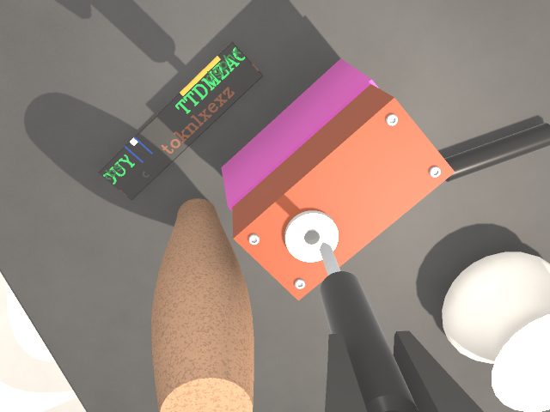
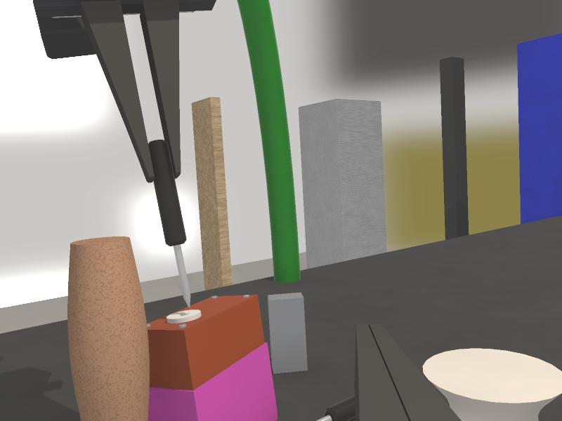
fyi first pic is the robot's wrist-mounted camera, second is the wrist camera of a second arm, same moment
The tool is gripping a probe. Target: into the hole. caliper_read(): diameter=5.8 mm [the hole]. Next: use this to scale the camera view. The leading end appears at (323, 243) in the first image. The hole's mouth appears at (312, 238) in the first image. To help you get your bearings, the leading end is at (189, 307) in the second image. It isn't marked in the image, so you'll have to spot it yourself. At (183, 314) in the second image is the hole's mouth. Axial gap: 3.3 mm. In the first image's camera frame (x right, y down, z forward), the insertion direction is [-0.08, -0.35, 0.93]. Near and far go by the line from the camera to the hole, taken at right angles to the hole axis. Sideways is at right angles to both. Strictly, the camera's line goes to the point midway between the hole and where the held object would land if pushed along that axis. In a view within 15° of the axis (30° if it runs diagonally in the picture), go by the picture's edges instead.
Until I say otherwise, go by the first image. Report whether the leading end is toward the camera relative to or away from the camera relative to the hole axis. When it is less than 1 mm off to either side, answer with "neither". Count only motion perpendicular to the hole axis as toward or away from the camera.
Away
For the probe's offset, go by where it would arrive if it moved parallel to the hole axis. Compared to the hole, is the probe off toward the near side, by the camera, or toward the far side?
Toward the far side, 1.9 mm.
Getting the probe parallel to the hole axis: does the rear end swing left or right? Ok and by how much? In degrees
Right, 1°
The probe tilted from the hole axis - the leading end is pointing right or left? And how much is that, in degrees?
Right, 1°
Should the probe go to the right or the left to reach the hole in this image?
The left
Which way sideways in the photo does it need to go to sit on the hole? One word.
left
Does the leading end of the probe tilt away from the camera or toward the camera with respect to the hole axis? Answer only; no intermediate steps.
Away
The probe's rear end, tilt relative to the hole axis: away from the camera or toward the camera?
Toward
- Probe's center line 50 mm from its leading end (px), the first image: (346, 307)
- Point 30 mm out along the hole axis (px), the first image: (325, 276)
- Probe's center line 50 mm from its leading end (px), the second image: (172, 224)
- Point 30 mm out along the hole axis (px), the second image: (176, 263)
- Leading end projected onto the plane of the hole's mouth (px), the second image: (190, 313)
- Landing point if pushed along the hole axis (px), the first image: (321, 239)
